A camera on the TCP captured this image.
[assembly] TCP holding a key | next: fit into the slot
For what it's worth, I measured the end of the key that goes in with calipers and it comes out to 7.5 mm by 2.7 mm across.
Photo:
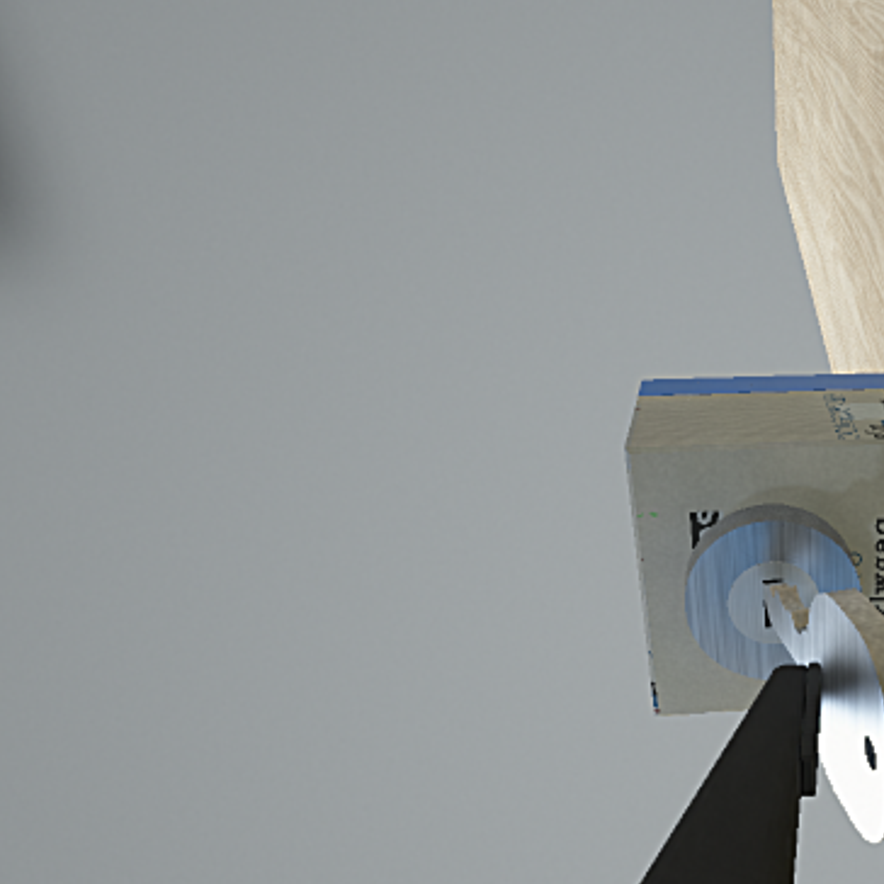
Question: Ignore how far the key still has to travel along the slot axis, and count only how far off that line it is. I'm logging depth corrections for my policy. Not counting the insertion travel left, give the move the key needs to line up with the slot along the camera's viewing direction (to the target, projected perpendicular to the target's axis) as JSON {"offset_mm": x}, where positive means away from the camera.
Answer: {"offset_mm": 3.9}

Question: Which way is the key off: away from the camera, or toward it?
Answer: toward

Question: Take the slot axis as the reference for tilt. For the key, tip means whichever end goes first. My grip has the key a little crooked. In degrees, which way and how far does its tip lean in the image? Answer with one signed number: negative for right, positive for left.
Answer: 14°
